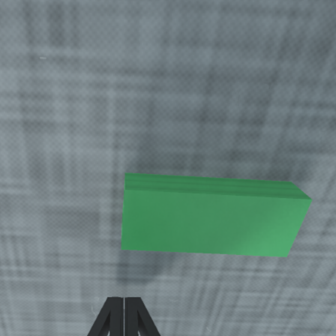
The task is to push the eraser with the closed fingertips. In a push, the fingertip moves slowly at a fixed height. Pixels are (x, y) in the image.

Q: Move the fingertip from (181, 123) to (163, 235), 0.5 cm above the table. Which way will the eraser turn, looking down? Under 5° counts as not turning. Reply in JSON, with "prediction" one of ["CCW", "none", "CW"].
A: {"prediction": "CCW"}
